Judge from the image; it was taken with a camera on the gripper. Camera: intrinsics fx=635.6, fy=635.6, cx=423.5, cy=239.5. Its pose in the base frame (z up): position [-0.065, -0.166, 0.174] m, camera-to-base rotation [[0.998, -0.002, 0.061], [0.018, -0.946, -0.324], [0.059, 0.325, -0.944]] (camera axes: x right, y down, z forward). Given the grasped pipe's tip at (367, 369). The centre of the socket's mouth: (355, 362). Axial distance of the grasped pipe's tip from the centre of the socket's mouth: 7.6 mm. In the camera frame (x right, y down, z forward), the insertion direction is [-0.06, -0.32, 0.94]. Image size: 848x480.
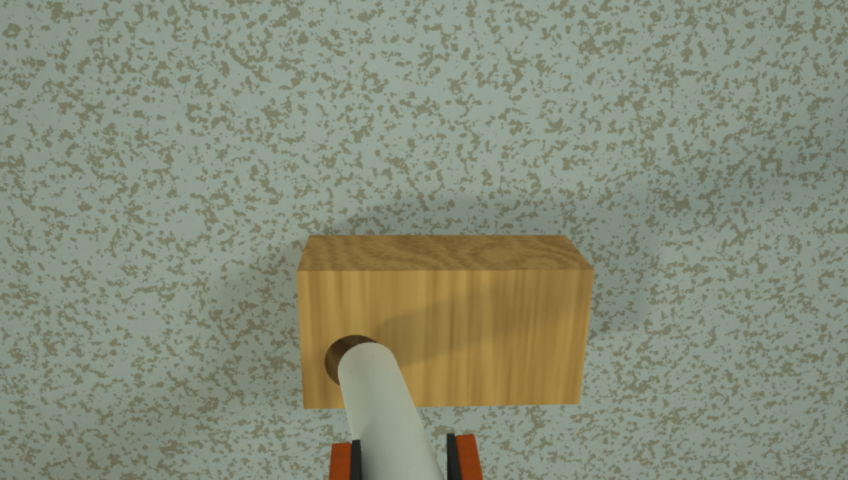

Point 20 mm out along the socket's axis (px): (351, 406)
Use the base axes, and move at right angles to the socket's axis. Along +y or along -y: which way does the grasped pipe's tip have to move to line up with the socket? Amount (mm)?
-y, 2 mm
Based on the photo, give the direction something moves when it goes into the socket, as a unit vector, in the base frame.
[0.00, 0.00, -1.00]
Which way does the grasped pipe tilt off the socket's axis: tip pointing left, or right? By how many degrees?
Left, 10 deg
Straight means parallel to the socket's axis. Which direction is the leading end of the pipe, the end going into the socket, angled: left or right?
left
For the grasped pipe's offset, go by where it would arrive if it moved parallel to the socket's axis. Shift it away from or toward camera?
Away
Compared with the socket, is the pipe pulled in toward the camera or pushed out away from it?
Pulled in
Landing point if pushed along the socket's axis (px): (368, 354)
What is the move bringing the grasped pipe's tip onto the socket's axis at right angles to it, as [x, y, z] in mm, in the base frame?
[-3.2, -2.5, 0.0]
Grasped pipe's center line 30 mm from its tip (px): (390, 441)
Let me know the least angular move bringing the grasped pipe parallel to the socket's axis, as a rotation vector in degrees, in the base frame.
[1, -10, 0]
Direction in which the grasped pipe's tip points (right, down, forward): [-0.24, -0.31, 0.92]
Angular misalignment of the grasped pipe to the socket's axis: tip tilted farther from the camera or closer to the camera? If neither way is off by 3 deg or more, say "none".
none
